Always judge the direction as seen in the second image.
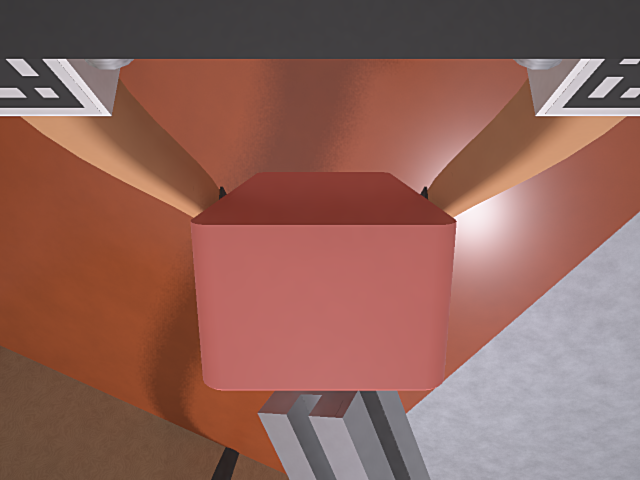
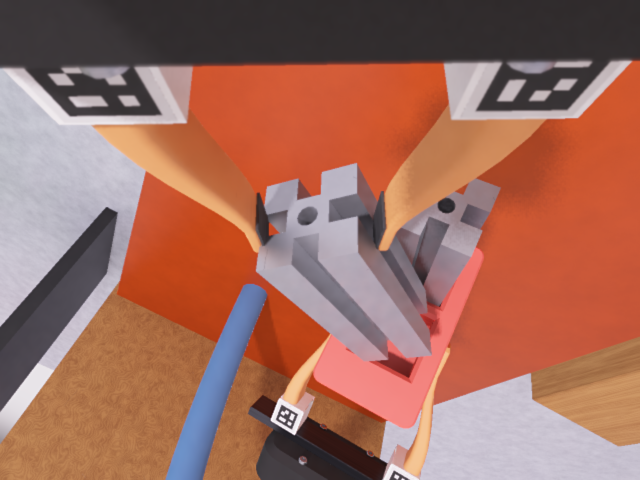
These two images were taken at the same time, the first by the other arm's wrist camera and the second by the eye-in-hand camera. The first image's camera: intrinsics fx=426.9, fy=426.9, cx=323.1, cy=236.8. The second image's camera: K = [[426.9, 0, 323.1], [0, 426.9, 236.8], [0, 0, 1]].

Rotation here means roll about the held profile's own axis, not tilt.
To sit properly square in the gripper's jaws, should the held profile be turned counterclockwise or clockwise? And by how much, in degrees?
3 degrees counterclockwise

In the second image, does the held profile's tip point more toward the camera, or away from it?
Away

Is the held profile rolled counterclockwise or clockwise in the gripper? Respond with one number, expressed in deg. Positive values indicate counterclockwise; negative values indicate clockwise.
-3
